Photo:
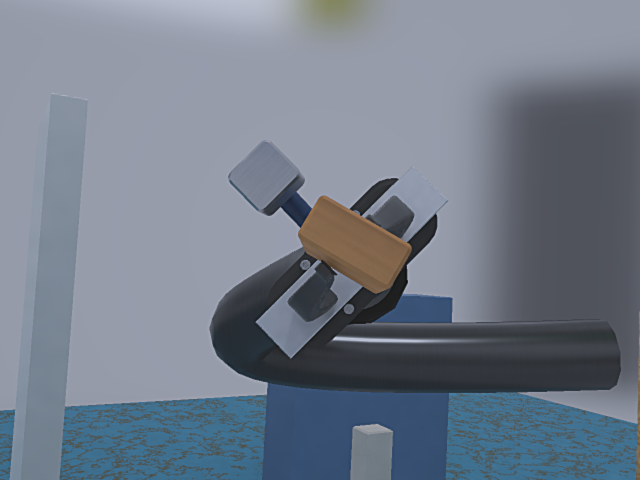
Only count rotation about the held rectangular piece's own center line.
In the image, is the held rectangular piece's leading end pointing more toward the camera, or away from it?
toward
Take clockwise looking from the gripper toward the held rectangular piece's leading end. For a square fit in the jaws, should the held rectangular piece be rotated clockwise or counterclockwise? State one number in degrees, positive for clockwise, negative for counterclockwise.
-15
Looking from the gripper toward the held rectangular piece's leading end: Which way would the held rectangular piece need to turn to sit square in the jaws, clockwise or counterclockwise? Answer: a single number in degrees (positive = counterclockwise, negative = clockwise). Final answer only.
15
